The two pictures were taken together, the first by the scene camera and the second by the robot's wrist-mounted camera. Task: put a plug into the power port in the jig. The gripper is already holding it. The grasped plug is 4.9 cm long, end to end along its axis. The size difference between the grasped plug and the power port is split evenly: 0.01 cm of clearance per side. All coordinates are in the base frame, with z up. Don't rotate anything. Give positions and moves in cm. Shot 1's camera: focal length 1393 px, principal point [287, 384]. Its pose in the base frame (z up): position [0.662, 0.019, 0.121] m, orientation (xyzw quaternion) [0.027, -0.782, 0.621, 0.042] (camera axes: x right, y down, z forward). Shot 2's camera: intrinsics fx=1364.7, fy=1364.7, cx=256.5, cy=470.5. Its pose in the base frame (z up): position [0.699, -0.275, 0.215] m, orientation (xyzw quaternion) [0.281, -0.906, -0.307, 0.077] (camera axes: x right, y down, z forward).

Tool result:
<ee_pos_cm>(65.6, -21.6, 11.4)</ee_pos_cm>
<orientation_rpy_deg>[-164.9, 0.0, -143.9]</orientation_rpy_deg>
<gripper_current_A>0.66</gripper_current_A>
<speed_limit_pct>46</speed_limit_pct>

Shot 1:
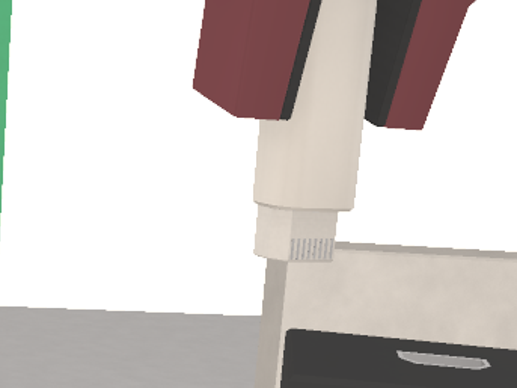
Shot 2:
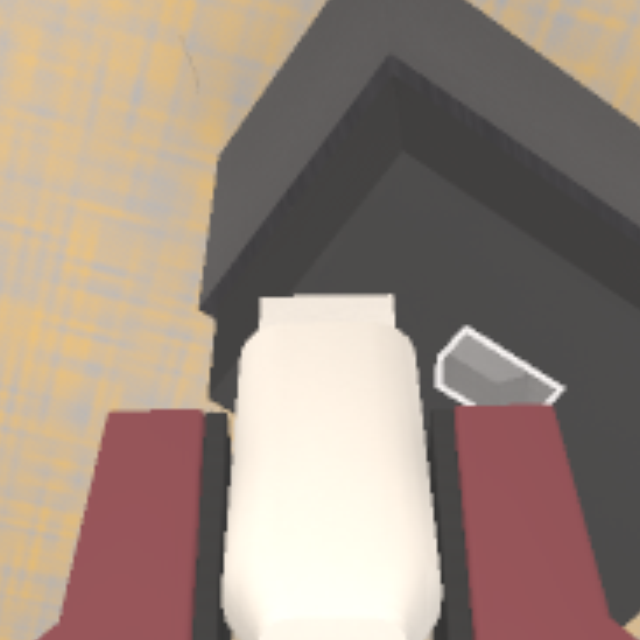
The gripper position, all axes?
(65.6, -21.6, 11.4)

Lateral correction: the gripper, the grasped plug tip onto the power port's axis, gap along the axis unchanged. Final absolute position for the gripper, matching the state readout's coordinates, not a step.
(62.9, -21.4, 11.4)

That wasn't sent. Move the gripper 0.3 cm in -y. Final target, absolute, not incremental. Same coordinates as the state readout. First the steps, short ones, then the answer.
Now at (65.6, -21.6, 11.4)
Move by (0.0, -0.3, 0.0)
x: 65.6 + 0.0 = 65.6
y: -21.6 - 0.3 = -21.9
z: 11.4 + 0.0 = 11.4
Answer: (65.6, -21.9, 11.4)
